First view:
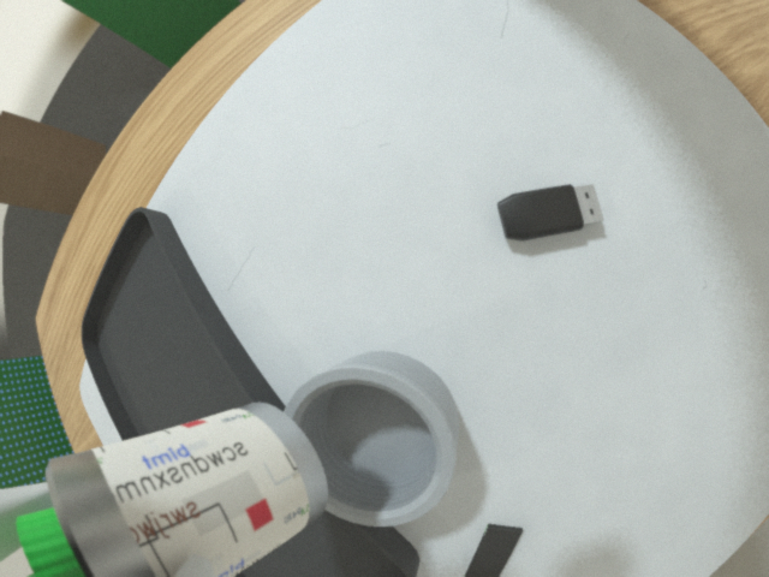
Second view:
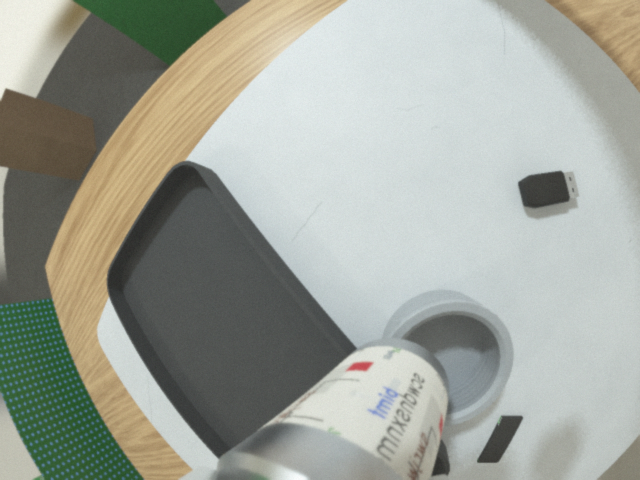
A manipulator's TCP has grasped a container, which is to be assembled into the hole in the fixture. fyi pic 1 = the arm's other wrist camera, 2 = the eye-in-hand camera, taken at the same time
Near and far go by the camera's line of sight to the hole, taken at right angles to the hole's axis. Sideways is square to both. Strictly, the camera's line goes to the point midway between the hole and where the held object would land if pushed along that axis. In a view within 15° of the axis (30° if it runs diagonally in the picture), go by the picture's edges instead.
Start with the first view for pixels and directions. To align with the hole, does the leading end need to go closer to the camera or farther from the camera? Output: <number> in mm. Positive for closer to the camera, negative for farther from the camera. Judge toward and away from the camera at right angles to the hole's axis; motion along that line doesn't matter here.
15.6

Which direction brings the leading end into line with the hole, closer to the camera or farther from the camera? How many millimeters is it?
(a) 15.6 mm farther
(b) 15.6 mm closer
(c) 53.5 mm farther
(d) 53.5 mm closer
b

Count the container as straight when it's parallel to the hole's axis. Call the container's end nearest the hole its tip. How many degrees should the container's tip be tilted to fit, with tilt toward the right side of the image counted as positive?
-10°

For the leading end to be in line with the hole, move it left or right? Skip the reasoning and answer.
right

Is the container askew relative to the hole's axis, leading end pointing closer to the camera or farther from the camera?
closer

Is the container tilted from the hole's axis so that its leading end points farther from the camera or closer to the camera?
closer
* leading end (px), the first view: (281, 462)
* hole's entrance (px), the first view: (360, 456)
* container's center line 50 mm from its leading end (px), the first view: (136, 528)
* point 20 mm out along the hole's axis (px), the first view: (336, 488)
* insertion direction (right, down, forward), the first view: [0.23, -0.01, 0.97]
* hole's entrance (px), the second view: (449, 371)
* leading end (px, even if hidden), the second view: (394, 386)
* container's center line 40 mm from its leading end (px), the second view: (349, 458)
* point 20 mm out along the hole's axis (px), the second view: (459, 395)
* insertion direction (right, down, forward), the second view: [0.23, -0.01, 0.97]
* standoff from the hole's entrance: 10.9 mm
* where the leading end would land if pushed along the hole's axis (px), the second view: (394, 374)
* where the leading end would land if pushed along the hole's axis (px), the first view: (297, 448)

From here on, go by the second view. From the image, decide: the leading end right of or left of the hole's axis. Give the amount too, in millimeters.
left, 22.0 mm
